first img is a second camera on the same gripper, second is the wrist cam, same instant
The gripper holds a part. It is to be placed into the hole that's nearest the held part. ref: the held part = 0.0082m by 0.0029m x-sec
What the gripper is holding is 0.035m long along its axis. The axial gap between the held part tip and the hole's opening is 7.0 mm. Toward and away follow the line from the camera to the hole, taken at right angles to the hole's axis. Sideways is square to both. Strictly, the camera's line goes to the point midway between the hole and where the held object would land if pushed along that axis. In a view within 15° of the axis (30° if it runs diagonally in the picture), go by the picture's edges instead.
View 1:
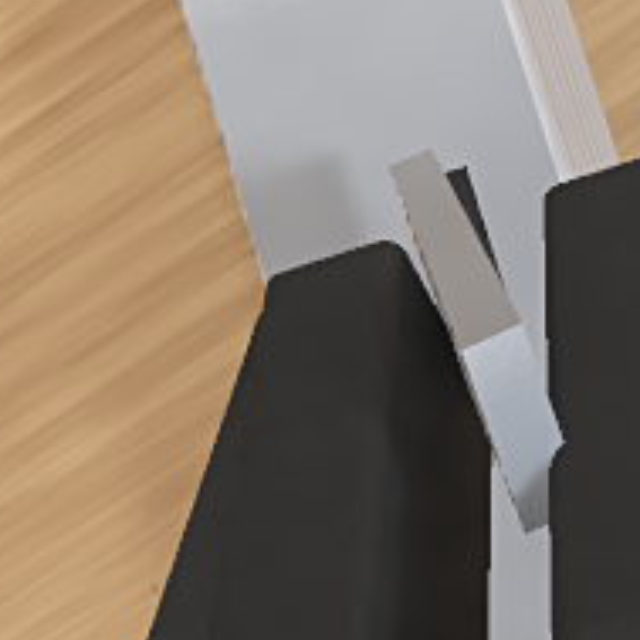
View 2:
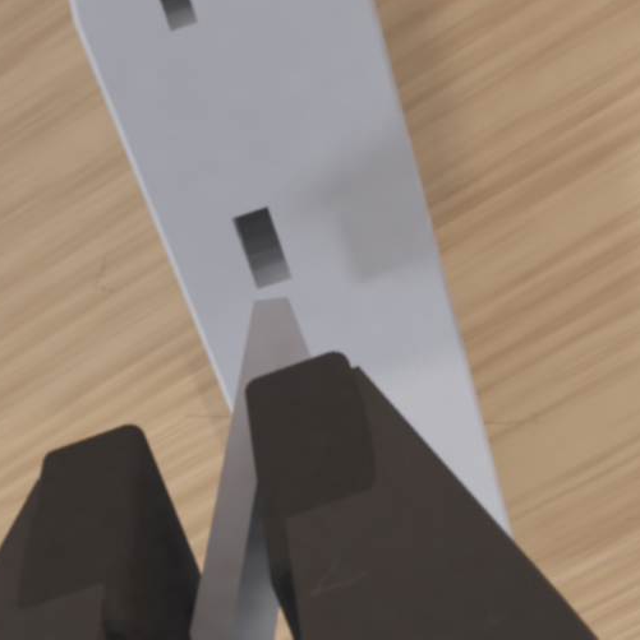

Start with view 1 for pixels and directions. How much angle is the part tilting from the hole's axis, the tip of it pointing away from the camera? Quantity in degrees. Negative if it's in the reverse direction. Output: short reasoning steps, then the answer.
Tip at (432, 220)
30 mm back along its center line: (506, 390)
If it were straight, that would be at (301, 465)
The difference has a component of 153.6 px closer to the camera
At about 20.92 px/mm, that's 153.6 / 20.92 = 7.3 mm
Its rear end leans asin(7.3 / 30) = 14° that way, so its tip points farther from the camera
=> 14
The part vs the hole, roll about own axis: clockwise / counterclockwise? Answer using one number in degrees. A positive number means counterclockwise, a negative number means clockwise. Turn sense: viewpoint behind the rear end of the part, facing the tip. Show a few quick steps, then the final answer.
Across its tip, its midline runs from (410, 229) to (453, 211)
Matched to the hole, that would run from (410, 228) to (453, 211)
So it's rolled about 2° counterclockwise
=> 2
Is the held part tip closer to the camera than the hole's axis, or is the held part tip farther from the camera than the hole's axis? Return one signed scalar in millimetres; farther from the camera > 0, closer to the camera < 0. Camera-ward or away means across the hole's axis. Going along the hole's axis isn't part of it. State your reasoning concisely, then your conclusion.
View 1: tip at (432, 220), hole at (463, 235)
View 2: tip at (284, 332), hole at (262, 248)
Let g be the gap along the axis, d the offset away from view 1's camera, and s the offset to the right in view 1
s ≈ -2.2 mm
In view 1 it looks 0.2 mm out along the axis: 0.4 g + 0.92 d + 0.02 s = 0.2
In view 2 it looks 7.3 mm out along the axis: 0.64 g - 0.55 d - 0.53 s = 7.3
Solving: g = 7.1 mm, d = -2.8 mm
=> -2.8
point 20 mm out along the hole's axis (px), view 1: (396, 374)
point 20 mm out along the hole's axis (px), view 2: (314, 410)
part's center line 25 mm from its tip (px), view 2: (242, 587)
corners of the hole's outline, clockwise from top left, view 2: (231, 218), (267, 206), (292, 278), (257, 289)
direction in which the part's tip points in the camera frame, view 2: [0.18, -0.64, 0.75]
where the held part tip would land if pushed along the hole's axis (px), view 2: (267, 280)
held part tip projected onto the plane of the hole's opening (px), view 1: (453, 180)
